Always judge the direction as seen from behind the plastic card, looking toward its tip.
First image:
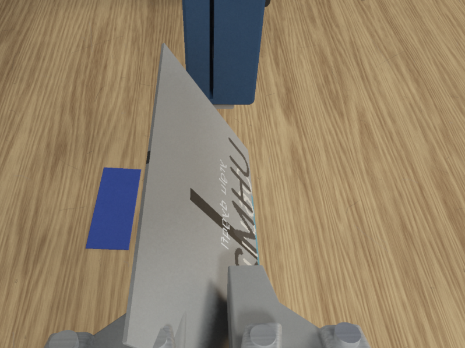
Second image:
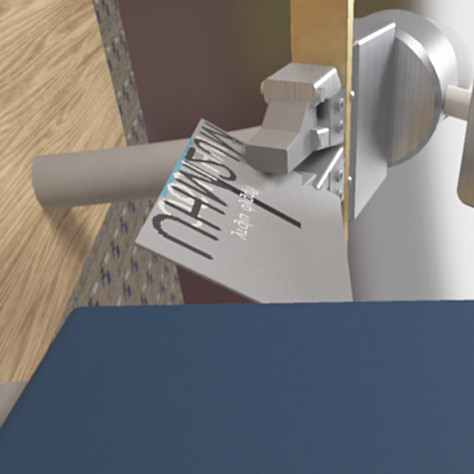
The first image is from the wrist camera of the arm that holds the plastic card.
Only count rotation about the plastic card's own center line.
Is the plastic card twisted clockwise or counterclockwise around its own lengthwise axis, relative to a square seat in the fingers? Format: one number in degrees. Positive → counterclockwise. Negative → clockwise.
+32
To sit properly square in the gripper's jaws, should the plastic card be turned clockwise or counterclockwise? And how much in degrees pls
clockwise, 32 degrees
